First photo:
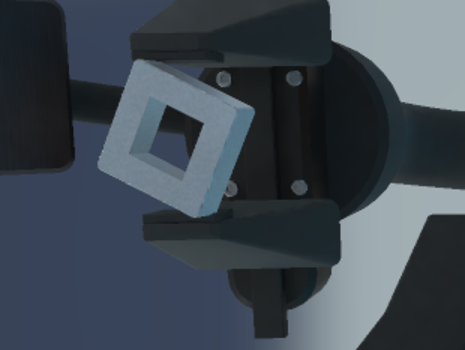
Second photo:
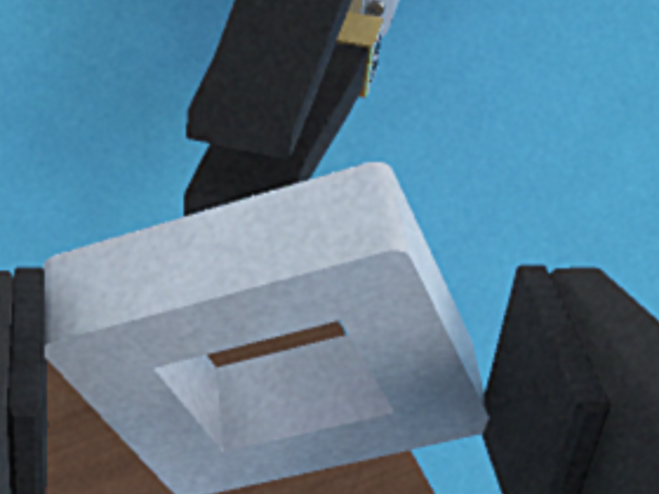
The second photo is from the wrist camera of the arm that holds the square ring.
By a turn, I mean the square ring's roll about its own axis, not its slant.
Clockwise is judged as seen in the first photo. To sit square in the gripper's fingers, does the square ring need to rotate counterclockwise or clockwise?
Counterclockwise
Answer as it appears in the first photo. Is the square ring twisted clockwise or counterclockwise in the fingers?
Clockwise
